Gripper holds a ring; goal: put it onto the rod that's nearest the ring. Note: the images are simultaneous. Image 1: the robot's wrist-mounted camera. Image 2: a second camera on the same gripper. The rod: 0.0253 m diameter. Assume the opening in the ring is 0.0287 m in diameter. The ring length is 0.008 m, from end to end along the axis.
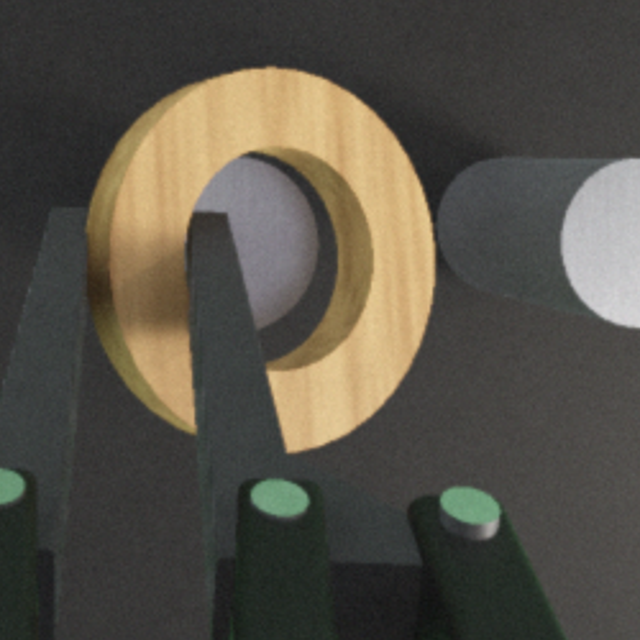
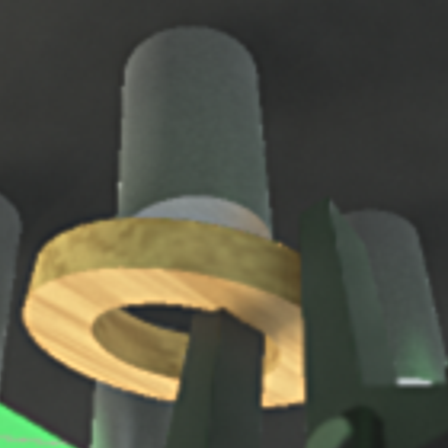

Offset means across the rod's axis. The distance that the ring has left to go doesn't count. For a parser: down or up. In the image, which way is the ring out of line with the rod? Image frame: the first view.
down
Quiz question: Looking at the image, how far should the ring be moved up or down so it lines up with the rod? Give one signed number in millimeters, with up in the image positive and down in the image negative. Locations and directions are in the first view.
+0.9 mm
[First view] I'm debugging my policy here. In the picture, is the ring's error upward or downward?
Downward
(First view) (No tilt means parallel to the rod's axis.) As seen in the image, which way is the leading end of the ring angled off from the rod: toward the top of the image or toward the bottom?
bottom
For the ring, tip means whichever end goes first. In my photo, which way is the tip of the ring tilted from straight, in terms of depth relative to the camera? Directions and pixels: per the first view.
Toward the camera
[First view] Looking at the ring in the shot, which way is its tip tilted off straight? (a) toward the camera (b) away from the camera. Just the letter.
a
